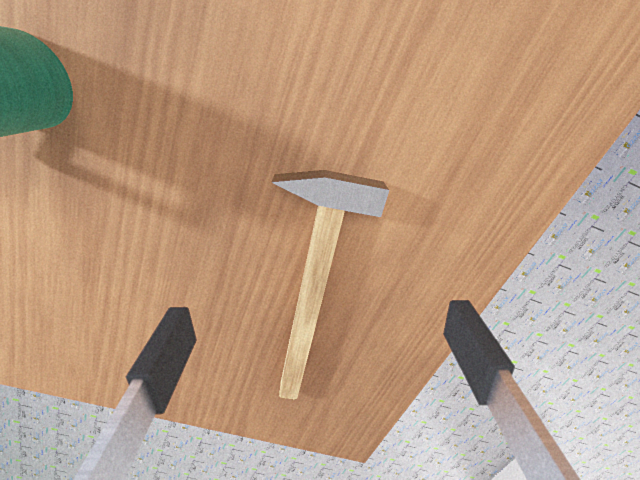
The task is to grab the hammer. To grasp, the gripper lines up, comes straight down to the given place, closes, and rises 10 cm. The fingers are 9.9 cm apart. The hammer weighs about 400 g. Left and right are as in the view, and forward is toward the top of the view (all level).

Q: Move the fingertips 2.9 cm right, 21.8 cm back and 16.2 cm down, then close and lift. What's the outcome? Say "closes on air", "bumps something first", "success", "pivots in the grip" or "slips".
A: bumps something first

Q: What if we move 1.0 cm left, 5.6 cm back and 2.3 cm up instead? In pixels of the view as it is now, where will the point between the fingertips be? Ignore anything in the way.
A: (297, 466)

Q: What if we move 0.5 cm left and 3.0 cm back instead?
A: (307, 374)

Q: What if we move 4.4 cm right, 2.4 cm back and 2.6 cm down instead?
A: (407, 322)

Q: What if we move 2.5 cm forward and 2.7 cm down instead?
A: (318, 233)

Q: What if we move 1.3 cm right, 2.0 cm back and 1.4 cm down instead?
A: (348, 334)

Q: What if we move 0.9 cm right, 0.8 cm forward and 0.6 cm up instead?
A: (343, 313)

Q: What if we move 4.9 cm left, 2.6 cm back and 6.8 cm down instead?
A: (238, 279)

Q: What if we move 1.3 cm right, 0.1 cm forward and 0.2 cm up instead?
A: (354, 321)
